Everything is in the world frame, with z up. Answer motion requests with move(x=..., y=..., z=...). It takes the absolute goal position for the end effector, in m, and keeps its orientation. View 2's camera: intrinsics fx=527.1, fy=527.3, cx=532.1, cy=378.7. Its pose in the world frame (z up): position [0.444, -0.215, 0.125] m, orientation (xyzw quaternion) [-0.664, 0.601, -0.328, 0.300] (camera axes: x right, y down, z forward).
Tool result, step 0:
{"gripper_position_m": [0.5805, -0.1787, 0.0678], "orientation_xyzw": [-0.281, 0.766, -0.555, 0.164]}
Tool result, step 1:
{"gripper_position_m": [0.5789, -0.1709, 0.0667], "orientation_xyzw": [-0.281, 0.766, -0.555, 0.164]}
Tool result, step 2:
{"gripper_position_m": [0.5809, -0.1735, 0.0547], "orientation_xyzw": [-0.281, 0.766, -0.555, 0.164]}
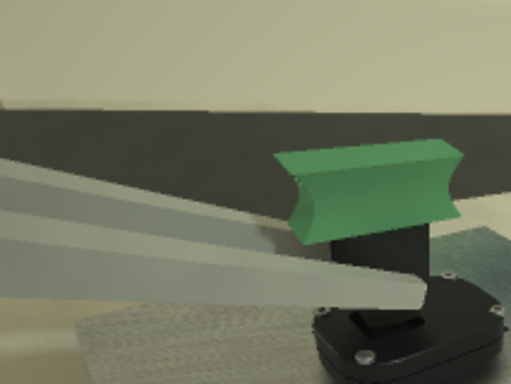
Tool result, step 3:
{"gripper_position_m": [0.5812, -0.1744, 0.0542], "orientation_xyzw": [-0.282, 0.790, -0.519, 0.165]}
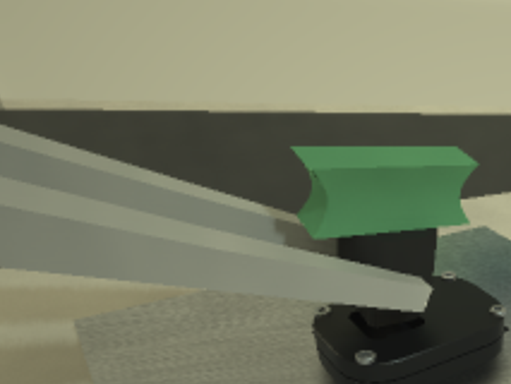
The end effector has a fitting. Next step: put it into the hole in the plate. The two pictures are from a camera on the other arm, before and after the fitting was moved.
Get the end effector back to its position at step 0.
move(x=0.5805, y=-0.1787, z=0.0678)
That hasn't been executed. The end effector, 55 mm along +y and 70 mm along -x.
move(x=0.5112, y=-0.1194, z=0.0542)
